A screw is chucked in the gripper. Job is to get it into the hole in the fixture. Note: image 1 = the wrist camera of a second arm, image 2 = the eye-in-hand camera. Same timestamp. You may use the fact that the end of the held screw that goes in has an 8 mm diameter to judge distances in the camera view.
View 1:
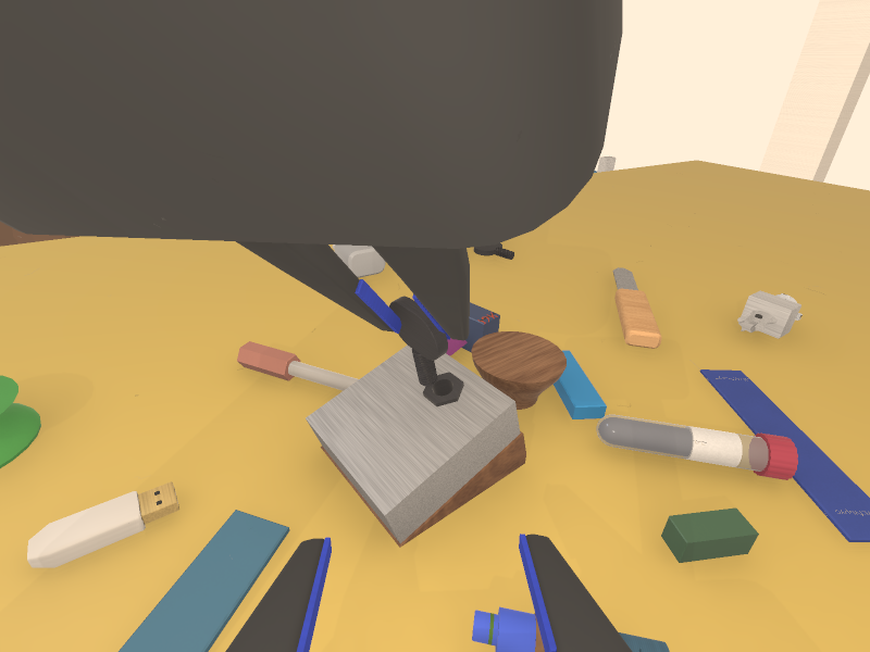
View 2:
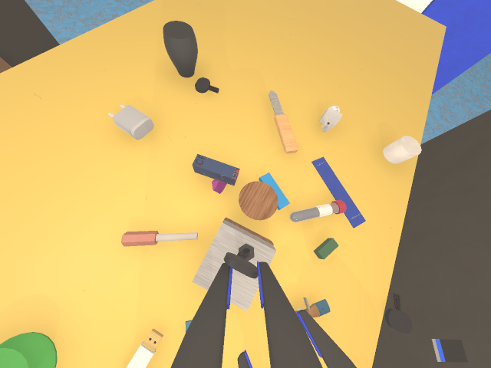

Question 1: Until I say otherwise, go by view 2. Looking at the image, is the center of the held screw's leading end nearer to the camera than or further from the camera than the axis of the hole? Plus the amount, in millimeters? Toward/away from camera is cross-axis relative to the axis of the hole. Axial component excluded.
1.1 mm further
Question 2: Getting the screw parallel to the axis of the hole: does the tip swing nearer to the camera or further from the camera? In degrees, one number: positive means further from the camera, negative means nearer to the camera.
-4
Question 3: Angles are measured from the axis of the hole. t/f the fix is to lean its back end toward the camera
false
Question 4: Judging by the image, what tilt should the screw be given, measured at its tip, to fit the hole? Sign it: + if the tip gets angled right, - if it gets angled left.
2°
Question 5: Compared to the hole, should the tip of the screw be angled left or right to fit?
Right.
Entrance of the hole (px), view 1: [442, 387]
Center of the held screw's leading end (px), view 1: [428, 379]
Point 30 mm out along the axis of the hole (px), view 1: [427, 334]
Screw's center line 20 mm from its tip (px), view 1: [420, 342]
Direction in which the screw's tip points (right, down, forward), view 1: [0.16, 0.80, 0.58]
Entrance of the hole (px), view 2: [246, 252]
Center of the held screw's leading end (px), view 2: [241, 255]
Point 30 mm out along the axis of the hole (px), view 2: [247, 265]
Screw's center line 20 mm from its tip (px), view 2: [241, 262]
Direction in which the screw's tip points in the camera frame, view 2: [-0.04, 0.16, 0.99]
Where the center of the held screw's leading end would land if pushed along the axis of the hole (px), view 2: [241, 254]
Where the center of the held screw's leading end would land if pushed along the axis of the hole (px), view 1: [430, 387]
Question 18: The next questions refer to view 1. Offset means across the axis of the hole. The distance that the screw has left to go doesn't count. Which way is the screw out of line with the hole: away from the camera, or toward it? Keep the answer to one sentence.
It is out of line away from the camera.
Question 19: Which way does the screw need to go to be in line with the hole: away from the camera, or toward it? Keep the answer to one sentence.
It needs to go toward the camera.
